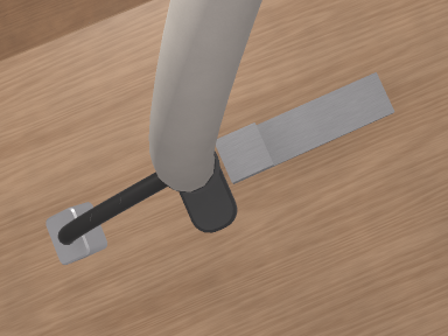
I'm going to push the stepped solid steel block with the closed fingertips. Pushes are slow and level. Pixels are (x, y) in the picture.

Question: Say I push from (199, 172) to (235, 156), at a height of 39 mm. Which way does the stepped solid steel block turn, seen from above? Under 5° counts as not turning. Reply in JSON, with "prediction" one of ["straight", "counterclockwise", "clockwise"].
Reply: {"prediction": "straight"}
